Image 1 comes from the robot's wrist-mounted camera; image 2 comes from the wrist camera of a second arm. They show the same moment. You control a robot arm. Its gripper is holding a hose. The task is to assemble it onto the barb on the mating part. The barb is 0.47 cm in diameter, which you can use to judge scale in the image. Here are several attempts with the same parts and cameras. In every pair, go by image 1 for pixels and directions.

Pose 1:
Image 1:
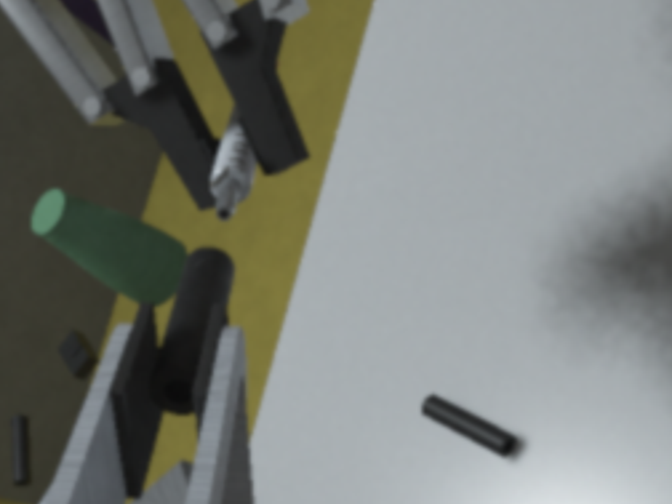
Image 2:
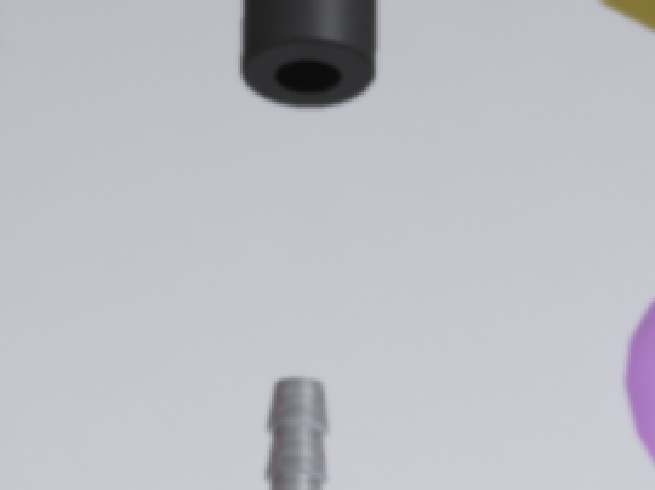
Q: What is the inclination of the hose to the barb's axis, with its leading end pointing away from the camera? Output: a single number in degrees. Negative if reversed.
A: 0
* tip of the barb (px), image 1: [223, 213]
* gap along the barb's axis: 24 mm

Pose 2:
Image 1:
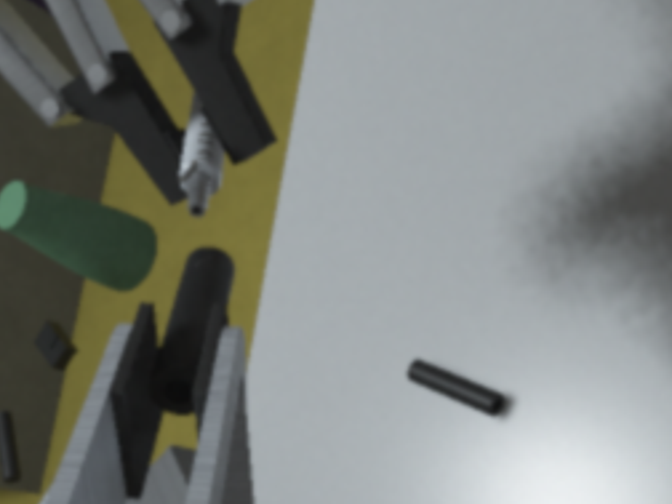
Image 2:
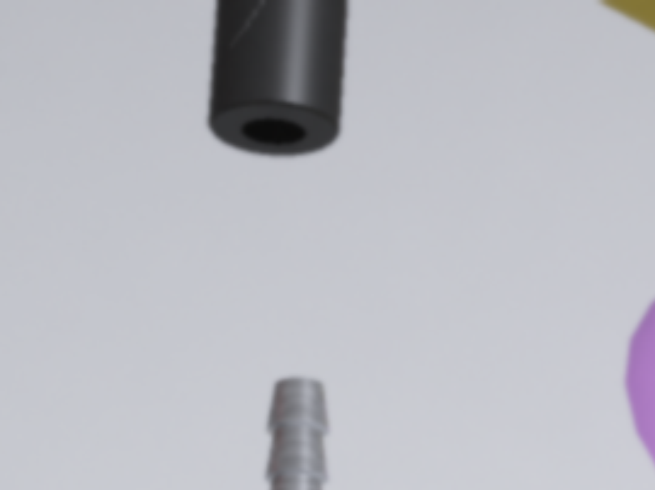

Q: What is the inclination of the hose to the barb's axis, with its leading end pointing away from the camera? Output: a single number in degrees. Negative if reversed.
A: 2
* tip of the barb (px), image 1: [197, 210]
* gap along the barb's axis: 22 mm
